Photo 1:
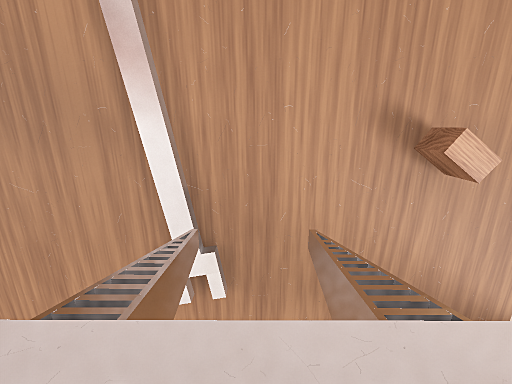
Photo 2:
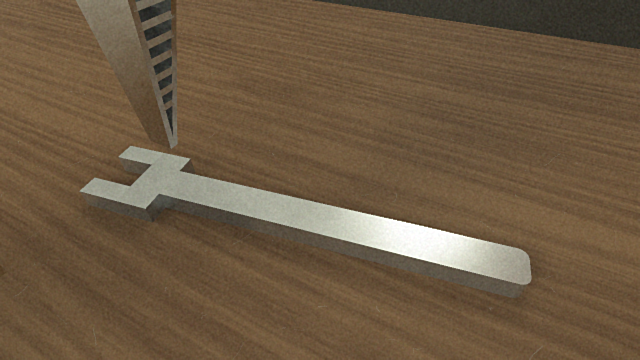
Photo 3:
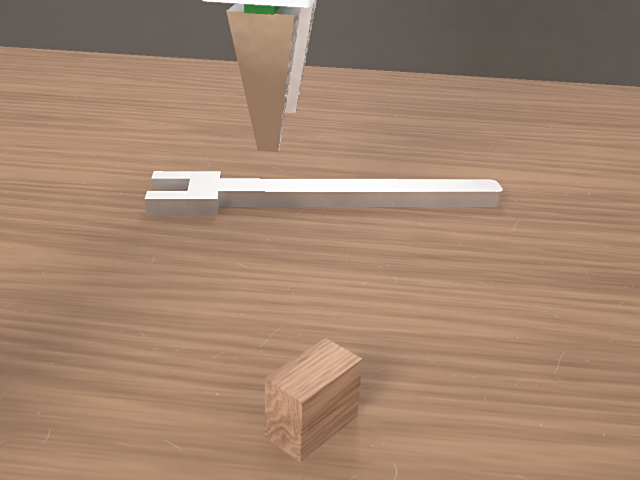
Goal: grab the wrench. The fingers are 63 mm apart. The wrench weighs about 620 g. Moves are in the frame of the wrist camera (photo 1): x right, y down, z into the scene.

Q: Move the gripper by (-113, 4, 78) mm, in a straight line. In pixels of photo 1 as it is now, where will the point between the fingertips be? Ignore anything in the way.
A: (129, 226)

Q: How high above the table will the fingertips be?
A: 5 mm

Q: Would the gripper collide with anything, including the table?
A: Yes
